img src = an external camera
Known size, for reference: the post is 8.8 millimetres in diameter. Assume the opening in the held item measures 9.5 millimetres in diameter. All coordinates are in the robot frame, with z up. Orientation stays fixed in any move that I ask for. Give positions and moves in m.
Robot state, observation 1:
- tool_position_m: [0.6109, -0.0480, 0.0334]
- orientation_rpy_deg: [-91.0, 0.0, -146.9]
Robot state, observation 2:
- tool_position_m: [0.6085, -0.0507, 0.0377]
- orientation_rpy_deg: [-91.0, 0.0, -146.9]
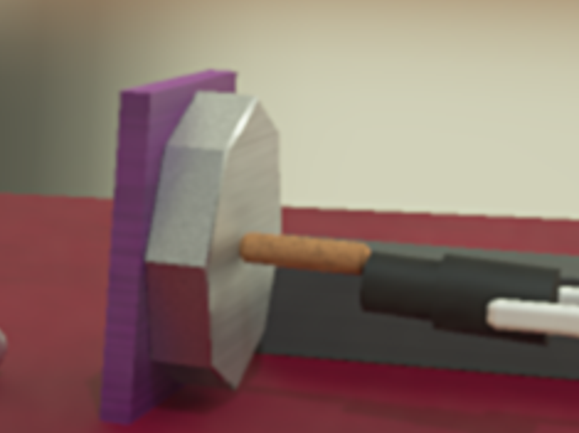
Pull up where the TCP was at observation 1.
[0.6109, -0.0480, 0.0334]
